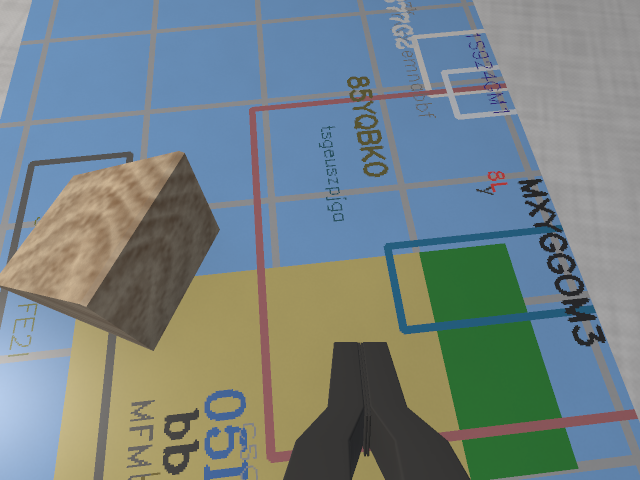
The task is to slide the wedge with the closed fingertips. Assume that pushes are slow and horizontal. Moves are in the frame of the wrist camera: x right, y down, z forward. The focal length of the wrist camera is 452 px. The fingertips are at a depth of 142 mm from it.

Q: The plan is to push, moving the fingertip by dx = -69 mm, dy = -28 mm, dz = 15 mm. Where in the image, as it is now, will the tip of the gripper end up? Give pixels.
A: (156, 268)

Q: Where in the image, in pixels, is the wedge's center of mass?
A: (115, 246)

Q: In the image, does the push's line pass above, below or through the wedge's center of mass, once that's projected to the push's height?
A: Through it

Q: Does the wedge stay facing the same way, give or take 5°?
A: Yes.
